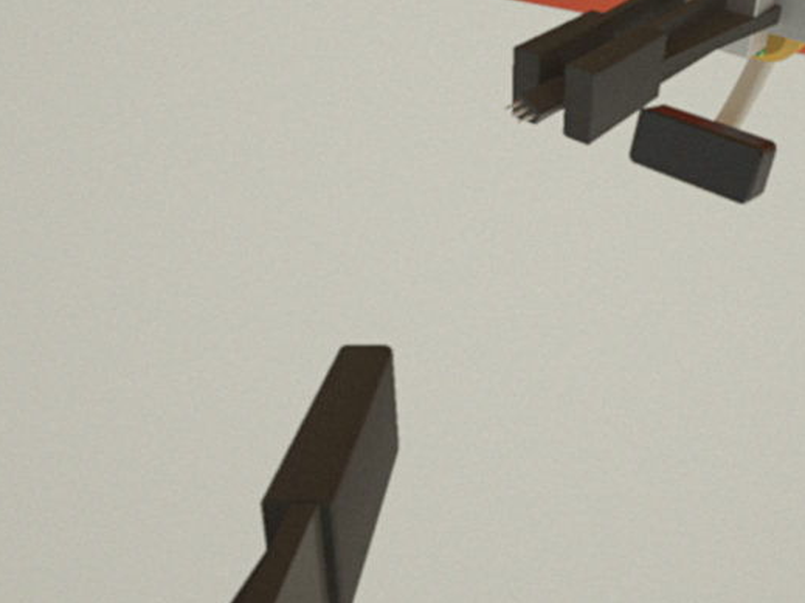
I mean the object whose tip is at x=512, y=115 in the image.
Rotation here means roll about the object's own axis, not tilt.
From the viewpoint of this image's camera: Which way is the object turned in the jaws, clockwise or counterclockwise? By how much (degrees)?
clockwise, 28°

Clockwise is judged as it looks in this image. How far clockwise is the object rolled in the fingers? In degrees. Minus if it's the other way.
28
